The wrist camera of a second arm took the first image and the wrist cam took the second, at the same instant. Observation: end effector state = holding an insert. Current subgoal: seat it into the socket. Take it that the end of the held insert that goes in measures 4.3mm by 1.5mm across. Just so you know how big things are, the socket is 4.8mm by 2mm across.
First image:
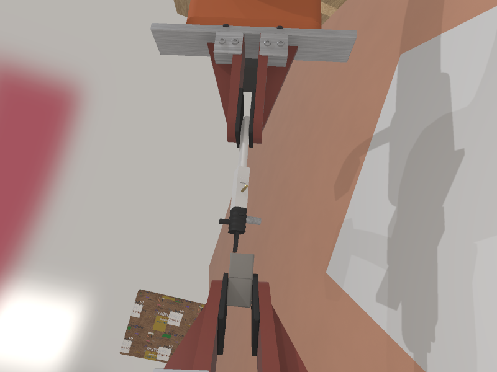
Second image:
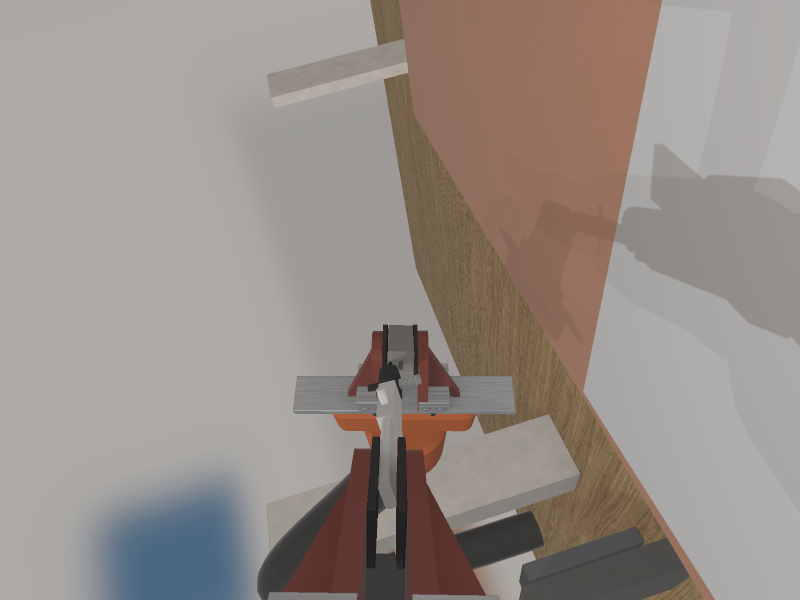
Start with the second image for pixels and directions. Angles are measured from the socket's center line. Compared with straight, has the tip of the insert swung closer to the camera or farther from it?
farther

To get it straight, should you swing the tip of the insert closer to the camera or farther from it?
closer

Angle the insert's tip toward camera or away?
toward

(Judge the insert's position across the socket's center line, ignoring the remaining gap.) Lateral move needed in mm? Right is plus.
4.2 mm

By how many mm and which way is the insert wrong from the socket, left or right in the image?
4.2 mm left

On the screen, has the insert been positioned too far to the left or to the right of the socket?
It has been positioned too far to the left.
